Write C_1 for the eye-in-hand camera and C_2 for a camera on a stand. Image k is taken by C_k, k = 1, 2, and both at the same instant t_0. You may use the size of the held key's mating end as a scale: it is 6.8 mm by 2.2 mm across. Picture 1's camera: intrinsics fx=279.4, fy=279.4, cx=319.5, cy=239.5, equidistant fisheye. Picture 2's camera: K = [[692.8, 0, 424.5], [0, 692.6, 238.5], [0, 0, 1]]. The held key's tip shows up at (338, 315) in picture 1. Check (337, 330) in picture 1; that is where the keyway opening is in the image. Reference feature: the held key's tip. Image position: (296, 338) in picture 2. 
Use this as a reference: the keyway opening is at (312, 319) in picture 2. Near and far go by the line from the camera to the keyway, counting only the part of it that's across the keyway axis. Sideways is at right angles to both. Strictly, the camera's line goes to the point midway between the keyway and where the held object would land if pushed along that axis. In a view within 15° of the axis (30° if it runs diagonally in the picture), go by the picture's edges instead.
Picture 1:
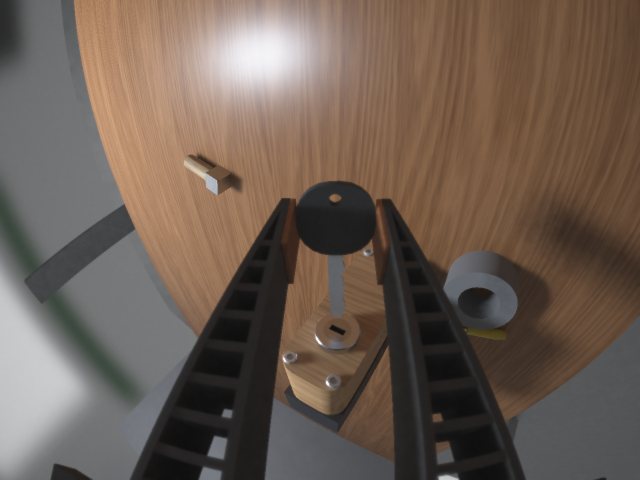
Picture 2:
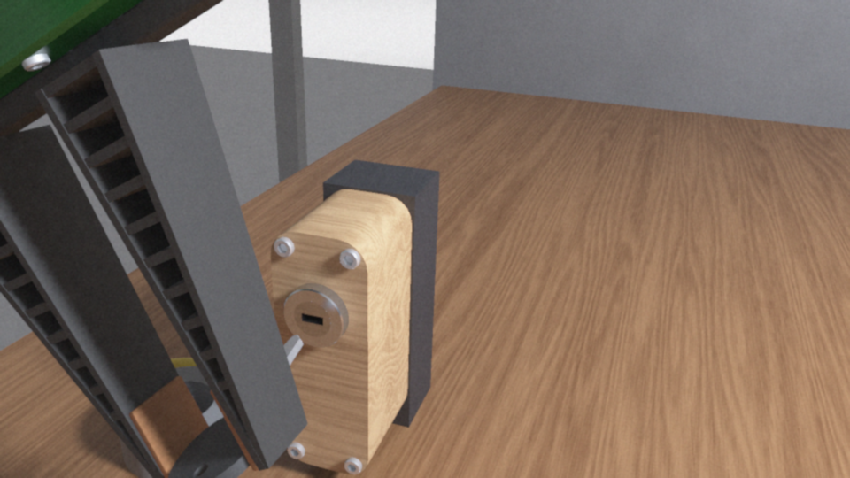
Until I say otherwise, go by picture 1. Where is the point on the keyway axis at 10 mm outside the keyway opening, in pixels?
(337, 317)

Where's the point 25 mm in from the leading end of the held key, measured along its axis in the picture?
(337, 270)

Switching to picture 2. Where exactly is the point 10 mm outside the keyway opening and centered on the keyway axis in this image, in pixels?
(297, 335)

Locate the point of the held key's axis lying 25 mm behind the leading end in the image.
(259, 393)

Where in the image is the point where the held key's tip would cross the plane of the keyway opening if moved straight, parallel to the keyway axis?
(312, 321)

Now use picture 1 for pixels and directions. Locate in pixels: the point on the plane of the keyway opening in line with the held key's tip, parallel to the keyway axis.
(338, 329)

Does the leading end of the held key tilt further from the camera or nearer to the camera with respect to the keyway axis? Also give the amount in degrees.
6.5° nearer

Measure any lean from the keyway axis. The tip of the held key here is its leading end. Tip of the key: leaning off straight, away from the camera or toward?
Toward

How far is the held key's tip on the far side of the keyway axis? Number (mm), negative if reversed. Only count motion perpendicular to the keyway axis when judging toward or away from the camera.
+0.6

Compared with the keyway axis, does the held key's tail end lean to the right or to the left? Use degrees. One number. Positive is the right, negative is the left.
-1.2

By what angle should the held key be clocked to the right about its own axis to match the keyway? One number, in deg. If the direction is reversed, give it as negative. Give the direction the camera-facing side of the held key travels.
-29.1

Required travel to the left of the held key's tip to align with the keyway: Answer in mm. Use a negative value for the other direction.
+0.2
